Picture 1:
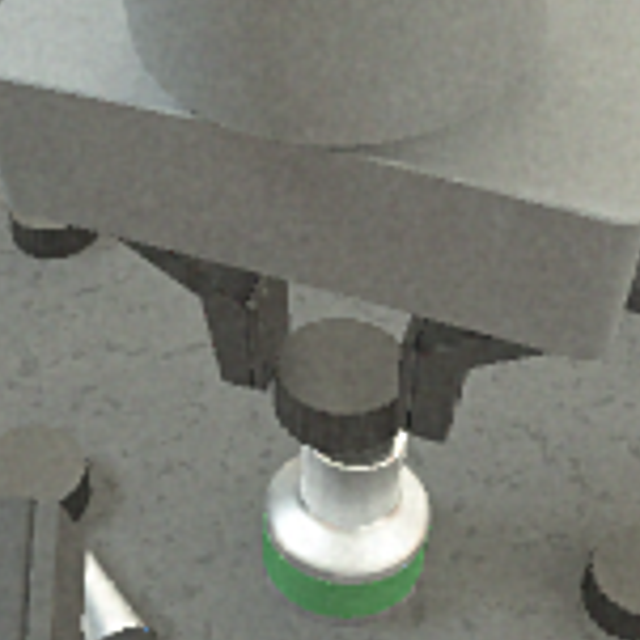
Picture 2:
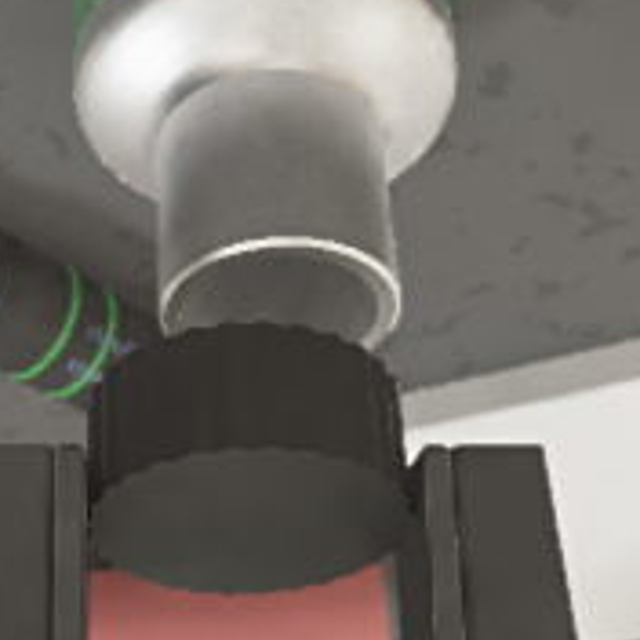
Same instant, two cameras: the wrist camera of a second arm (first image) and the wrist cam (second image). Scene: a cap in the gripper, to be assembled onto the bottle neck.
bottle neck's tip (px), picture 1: [355, 429]
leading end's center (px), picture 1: [339, 403]
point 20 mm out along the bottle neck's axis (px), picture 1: [363, 362]
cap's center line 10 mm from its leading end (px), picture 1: [342, 369]
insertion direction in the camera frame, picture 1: [-0.06, 0.66, 0.75]
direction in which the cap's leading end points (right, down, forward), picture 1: [-0.06, 0.66, 0.75]
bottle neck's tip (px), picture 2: [279, 316]
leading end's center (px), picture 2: [242, 409]
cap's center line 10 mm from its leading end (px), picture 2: [247, 511]
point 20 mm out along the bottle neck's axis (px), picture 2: [292, 515]
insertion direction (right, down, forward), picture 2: [0.00, -0.84, 0.54]
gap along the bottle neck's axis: 8.5 mm
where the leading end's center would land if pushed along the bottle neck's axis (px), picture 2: [239, 329]
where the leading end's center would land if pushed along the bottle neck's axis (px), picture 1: [337, 431]
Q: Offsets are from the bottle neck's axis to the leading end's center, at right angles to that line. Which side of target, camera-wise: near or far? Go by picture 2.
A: Far.
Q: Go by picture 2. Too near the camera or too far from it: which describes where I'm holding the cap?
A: Too far from it.
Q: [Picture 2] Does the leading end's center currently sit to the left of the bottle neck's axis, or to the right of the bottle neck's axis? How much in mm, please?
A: left, 3.7 mm
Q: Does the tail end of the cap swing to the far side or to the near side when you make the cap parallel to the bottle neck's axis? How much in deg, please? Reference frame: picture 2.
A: 0°
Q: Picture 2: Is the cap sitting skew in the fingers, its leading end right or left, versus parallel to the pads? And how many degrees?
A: 0°
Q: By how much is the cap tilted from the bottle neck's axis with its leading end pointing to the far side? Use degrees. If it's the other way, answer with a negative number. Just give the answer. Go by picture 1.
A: 0
